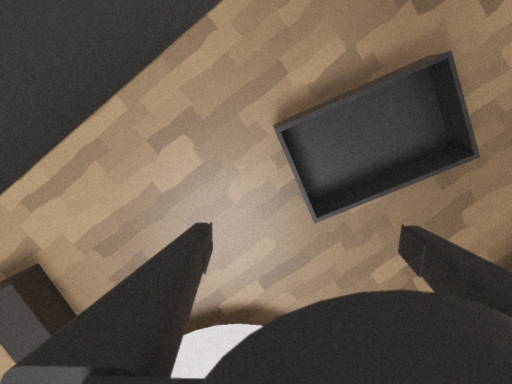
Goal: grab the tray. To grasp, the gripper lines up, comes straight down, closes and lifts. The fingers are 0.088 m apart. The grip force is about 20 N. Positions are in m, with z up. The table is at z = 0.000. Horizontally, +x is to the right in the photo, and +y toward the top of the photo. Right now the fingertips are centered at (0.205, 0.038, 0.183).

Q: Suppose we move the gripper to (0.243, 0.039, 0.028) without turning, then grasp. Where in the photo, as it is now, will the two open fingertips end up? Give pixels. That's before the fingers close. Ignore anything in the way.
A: (277, 166) and (375, 167)

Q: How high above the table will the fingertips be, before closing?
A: 0.028 m

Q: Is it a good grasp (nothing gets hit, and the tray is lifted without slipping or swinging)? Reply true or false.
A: true
